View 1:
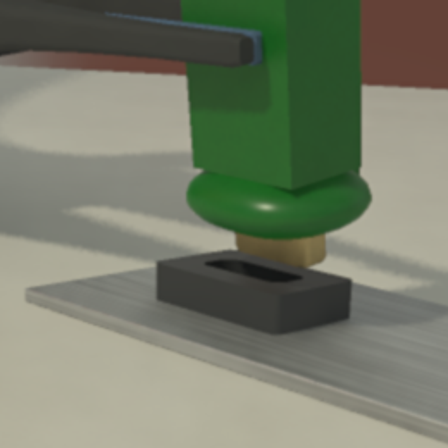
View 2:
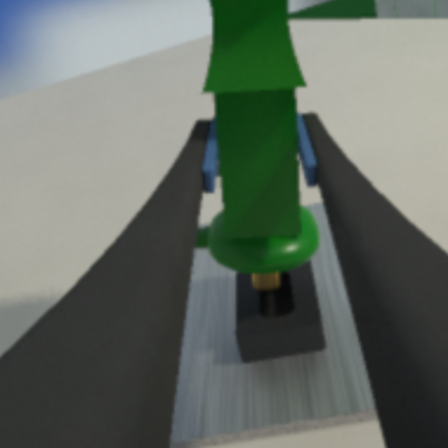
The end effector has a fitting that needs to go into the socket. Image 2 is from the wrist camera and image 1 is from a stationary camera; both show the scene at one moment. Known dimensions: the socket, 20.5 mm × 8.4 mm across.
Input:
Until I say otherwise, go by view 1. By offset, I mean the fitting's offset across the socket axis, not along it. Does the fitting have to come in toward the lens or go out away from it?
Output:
out
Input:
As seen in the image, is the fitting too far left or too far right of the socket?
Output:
Too far right
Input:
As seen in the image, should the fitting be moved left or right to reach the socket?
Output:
Left
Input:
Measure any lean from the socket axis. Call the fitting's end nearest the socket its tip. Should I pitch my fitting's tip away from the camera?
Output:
No.
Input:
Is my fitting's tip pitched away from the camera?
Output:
Yes.
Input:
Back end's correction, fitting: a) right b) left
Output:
a
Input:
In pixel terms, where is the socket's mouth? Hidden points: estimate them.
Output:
(252, 270)
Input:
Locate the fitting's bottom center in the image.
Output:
(280, 254)
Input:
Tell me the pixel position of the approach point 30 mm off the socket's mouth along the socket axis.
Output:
(258, 95)
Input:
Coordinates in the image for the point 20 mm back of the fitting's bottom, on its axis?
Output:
(275, 140)
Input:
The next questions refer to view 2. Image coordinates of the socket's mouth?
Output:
(275, 293)
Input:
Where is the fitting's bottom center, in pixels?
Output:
(265, 272)
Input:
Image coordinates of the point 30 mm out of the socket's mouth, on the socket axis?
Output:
(252, 182)
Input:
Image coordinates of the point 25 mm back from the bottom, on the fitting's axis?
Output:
(259, 179)
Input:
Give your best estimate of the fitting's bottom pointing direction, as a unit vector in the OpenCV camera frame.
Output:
[0.06, 0.94, 0.34]
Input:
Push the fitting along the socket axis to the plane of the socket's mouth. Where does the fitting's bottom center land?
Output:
(268, 283)
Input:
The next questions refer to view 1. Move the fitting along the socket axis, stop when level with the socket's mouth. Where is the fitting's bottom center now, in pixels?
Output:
(279, 274)
